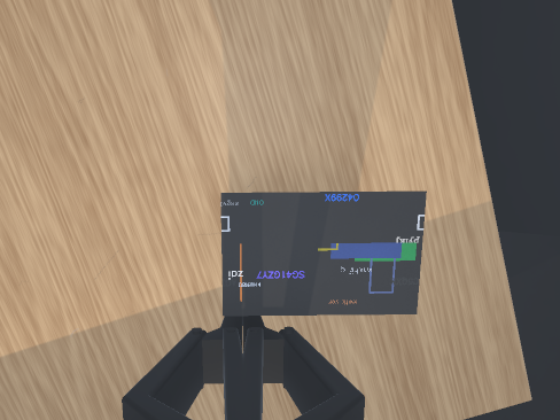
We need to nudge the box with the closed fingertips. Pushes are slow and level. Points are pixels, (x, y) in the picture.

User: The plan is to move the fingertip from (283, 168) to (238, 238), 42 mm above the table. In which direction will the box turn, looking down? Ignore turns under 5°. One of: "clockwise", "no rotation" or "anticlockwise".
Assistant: anticlockwise

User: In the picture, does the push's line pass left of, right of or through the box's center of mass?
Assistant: Left of it

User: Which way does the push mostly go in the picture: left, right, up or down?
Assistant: down
